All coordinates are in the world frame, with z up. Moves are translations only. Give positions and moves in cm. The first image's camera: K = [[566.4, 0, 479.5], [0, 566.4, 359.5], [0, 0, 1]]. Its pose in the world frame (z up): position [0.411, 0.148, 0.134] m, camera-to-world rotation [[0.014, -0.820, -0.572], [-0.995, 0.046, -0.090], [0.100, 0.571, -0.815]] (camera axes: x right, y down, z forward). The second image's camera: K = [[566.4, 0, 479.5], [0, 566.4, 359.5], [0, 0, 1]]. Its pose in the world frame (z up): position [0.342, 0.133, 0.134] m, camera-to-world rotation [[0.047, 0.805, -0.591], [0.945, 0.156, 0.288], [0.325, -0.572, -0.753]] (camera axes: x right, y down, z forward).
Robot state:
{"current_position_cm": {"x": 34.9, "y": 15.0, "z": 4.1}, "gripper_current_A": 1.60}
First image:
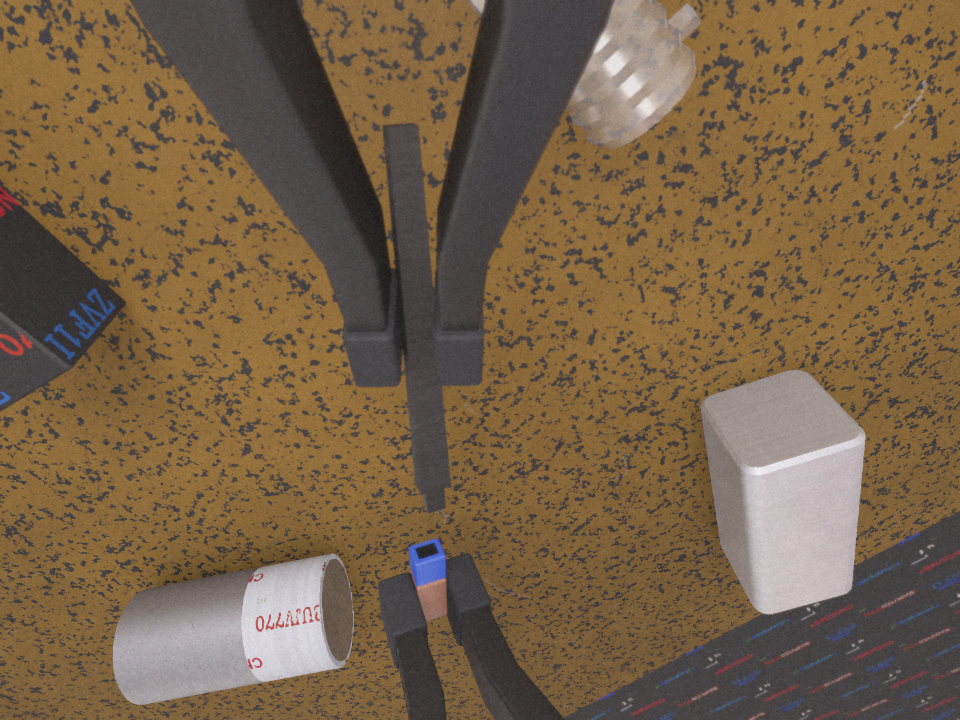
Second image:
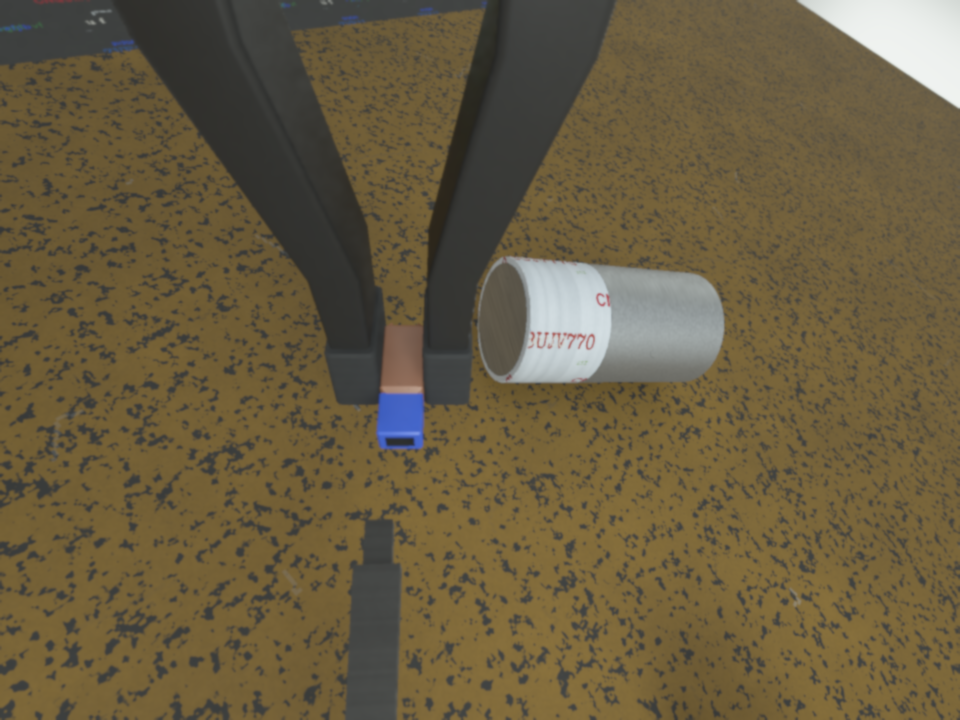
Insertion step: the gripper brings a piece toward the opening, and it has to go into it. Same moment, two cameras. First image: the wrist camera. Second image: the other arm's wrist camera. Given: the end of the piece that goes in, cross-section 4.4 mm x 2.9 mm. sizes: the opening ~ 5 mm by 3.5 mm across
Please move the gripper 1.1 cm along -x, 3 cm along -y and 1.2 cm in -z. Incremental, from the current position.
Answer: {"x": -1.1, "y": -3.0, "z": -1.2}

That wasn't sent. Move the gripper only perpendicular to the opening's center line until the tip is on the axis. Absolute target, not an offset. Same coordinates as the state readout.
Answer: {"x": 34.9, "y": 15.2, "z": 4.2}
